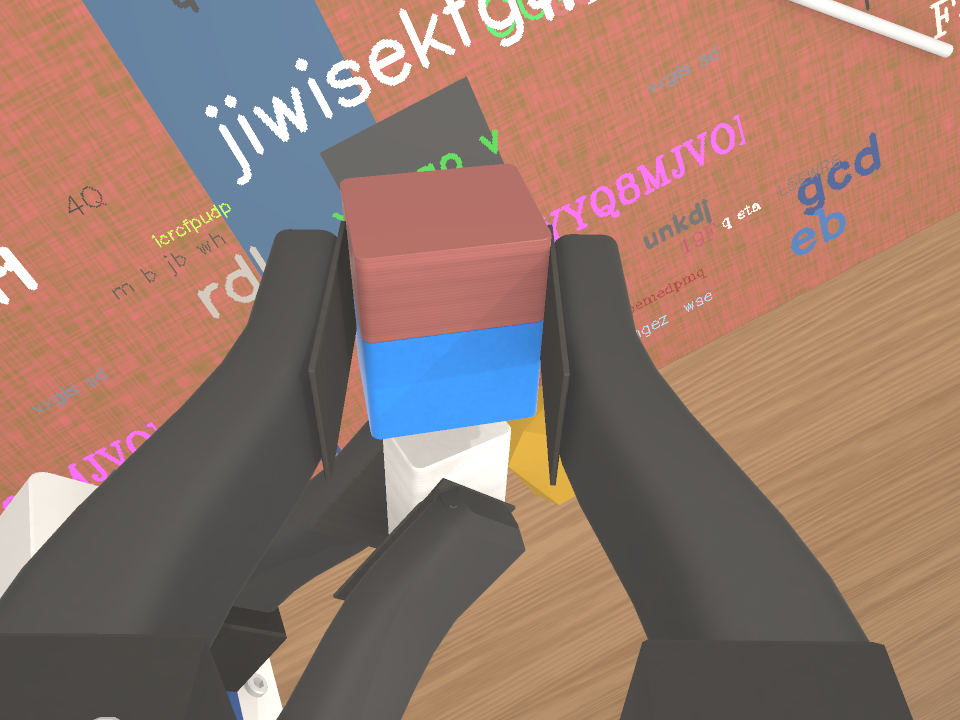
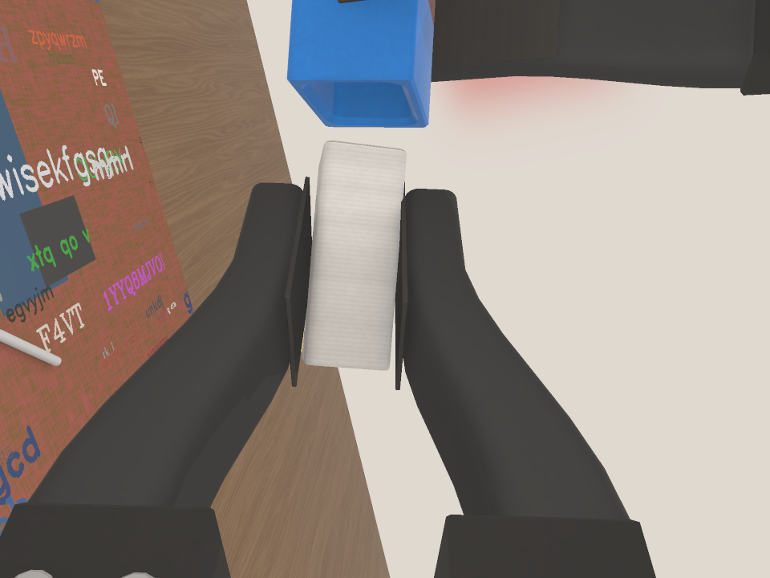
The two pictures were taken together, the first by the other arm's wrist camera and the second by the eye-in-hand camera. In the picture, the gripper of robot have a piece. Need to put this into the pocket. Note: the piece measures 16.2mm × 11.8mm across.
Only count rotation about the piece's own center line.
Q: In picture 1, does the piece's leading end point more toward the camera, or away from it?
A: toward
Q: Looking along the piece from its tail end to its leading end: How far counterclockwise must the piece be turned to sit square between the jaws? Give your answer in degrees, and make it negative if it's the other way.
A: +7.3
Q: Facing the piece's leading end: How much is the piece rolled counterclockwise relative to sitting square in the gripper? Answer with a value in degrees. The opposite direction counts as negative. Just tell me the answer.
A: +7.3
